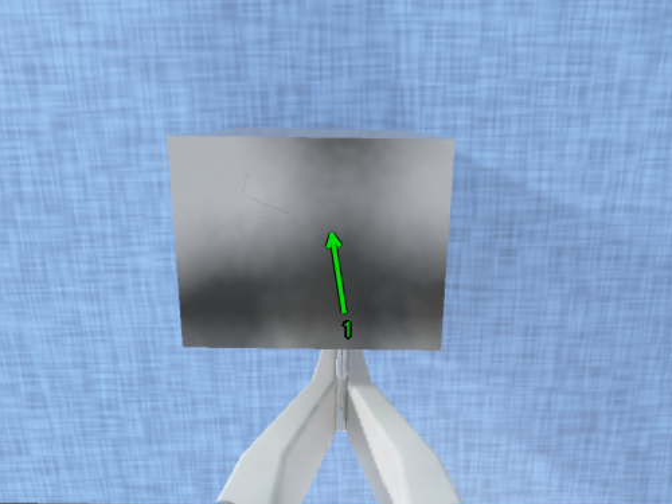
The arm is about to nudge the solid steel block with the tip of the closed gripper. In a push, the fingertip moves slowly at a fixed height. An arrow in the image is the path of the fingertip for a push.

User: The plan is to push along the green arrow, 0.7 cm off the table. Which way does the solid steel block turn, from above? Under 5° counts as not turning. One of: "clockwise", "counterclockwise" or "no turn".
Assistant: no turn

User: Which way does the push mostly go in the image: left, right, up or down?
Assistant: up

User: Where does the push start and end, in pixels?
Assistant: From [344, 311] to [332, 235]
